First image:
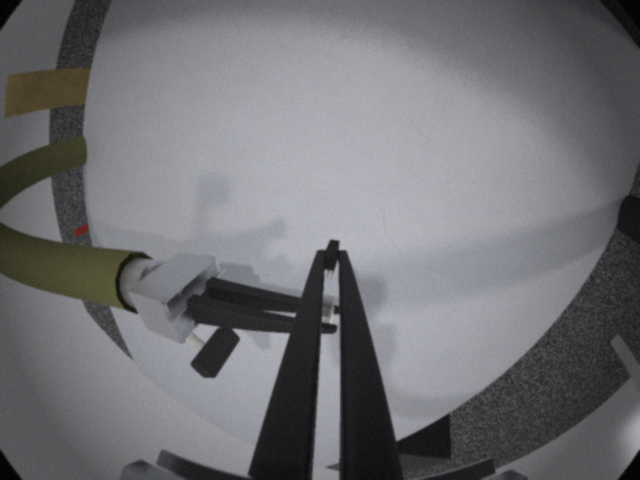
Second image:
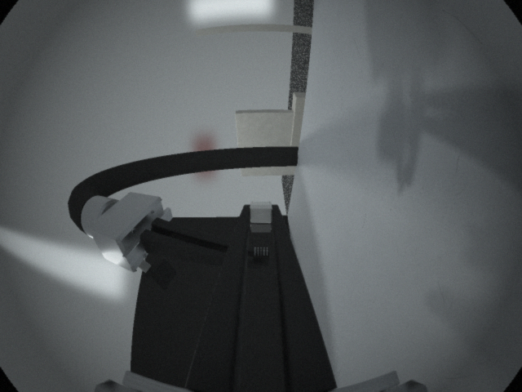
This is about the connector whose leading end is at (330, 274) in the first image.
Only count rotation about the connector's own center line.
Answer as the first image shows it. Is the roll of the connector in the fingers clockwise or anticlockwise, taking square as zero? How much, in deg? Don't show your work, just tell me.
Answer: 9.8° clockwise
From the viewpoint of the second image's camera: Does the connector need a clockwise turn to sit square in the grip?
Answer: yes
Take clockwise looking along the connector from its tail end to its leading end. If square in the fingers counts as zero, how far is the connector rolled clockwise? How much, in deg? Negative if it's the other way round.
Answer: +9.8
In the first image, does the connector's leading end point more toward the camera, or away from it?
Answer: away
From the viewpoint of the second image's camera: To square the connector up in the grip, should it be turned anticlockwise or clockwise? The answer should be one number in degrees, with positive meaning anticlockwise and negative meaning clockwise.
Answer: -9.8
